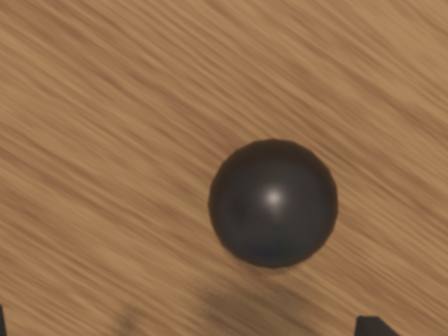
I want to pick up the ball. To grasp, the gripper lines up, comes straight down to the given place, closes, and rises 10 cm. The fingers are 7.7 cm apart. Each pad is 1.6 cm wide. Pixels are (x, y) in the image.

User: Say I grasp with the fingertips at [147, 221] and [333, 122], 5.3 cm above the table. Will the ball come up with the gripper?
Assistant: No
